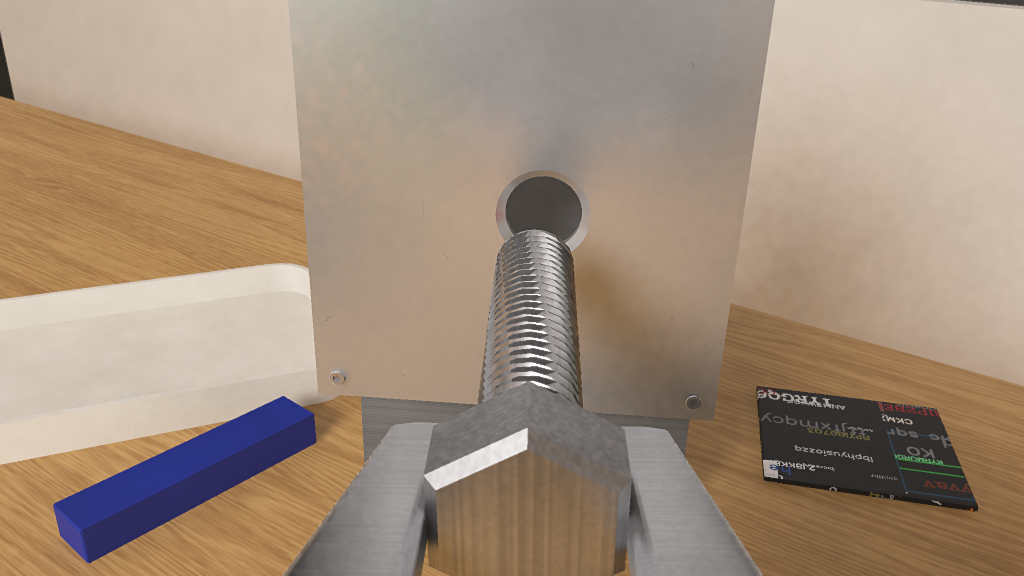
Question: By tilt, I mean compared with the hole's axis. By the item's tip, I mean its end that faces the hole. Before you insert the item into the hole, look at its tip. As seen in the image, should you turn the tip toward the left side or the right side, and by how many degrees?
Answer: The right side, 3 degrees

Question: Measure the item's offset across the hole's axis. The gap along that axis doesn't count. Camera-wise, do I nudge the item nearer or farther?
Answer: nearer

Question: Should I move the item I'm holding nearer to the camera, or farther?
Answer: I should move it nearer.

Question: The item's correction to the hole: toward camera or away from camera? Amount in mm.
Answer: Toward camera, 1.5 mm.
